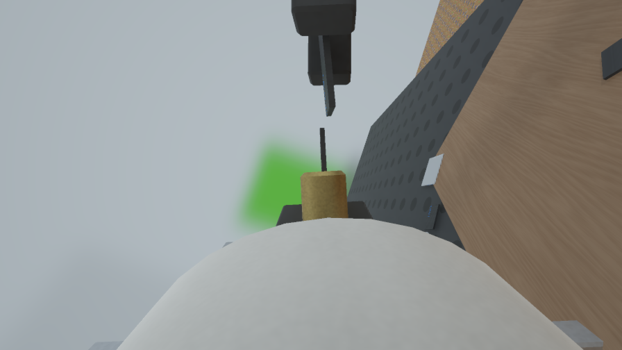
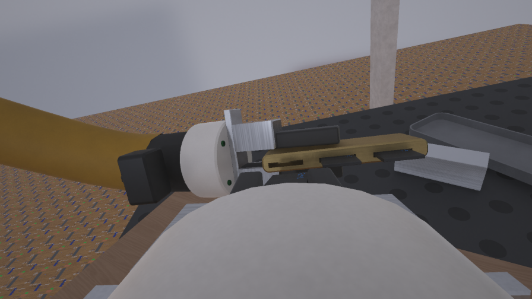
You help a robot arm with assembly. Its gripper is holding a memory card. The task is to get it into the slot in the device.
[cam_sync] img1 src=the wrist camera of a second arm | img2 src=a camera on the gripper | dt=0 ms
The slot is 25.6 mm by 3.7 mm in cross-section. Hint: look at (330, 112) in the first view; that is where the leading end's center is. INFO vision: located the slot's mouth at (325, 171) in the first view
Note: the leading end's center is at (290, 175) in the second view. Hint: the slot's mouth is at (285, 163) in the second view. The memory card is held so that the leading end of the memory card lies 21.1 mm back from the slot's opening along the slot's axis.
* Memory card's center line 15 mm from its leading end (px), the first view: (326, 69)
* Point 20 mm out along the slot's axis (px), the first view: (322, 113)
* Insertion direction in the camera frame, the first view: [0.05, 1.00, -0.01]
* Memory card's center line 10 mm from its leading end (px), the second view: (288, 178)
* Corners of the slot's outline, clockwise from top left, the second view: (268, 163), (302, 159), (303, 164), (268, 168)
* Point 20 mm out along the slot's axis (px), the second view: (283, 170)
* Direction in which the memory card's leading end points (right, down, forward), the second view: [0.21, -0.12, 0.97]
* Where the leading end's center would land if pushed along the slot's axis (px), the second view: (292, 167)
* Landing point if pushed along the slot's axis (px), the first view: (333, 171)
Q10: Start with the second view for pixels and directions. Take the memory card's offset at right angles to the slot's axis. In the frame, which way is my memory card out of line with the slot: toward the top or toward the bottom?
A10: bottom
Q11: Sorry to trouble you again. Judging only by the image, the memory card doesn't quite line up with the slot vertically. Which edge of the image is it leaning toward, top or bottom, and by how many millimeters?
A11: Bottom, 2 mm
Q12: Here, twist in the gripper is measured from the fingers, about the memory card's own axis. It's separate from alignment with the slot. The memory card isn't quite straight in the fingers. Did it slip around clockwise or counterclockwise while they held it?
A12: It slipped around counterclockwise, 4 degrees.
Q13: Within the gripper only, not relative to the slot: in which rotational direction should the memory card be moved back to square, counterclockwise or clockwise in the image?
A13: Clockwise
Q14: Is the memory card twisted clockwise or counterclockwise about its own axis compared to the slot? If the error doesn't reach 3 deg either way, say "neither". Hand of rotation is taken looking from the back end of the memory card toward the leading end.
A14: neither
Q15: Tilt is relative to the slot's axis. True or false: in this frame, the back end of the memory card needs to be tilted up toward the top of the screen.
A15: False
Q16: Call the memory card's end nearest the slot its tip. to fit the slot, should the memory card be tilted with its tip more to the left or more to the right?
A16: left
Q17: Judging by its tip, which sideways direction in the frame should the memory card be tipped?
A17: Left
